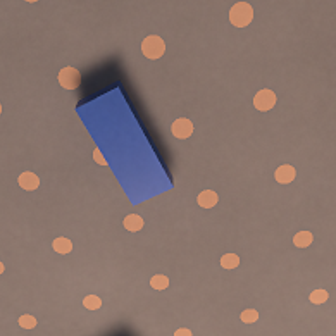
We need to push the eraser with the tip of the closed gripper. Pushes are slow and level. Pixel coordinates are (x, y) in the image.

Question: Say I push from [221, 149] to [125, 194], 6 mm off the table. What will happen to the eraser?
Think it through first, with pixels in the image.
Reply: In the image, it goes mostly left.
The center of mass is at [126, 145].
The push's line passes below the center of mass.
Pushing left, below the center of mass, turns it clockwise.
Answer: It slides, and turns clockwise by about 50° (seen from above).
